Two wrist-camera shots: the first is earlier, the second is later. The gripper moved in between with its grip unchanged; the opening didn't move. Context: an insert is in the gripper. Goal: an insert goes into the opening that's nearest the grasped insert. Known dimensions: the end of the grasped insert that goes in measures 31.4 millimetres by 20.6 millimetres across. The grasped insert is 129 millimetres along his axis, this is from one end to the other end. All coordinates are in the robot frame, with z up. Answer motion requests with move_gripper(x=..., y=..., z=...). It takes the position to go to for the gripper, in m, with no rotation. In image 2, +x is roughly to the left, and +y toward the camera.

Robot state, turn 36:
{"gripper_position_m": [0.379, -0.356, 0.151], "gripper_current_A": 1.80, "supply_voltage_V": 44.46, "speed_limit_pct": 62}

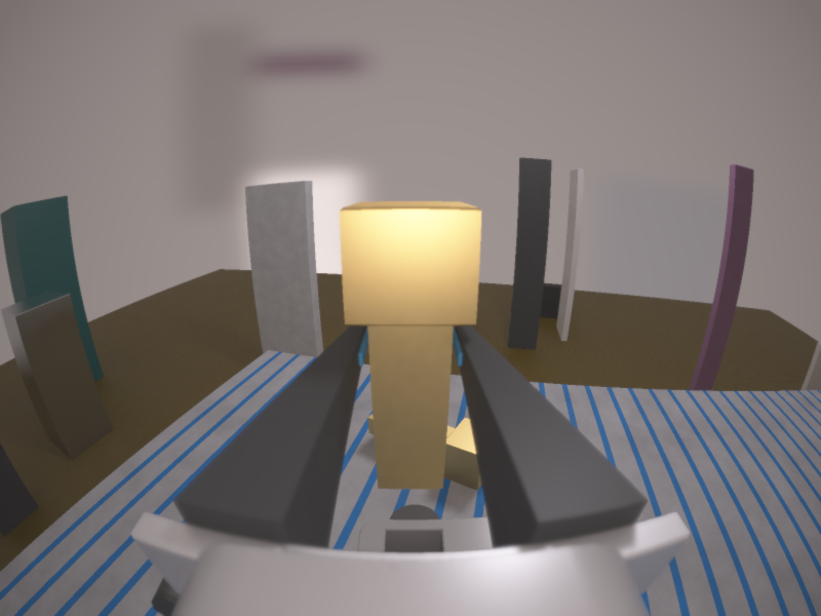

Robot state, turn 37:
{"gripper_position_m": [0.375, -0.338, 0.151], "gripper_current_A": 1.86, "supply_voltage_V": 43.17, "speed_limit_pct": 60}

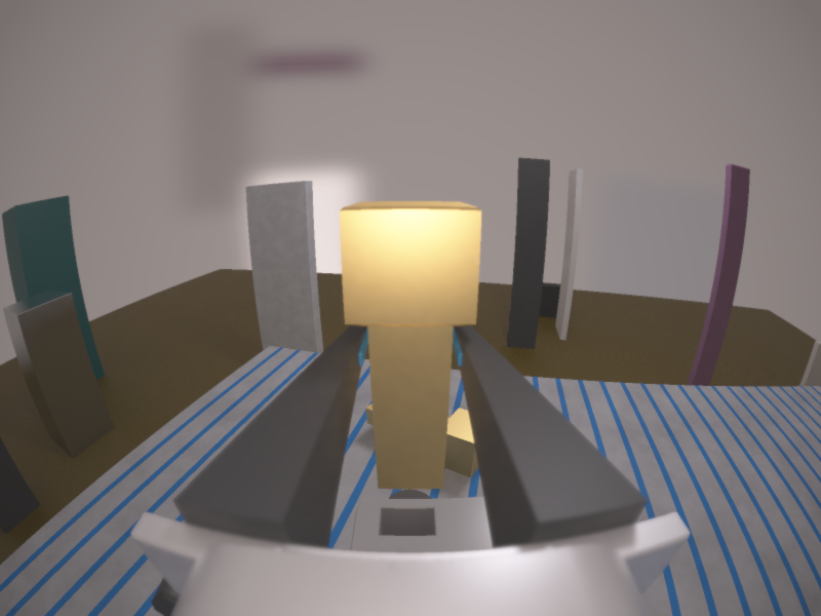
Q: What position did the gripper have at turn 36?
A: [0.379, -0.356, 0.151]
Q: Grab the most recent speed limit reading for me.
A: 60%
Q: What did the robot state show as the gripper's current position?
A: [0.375, -0.338, 0.151]
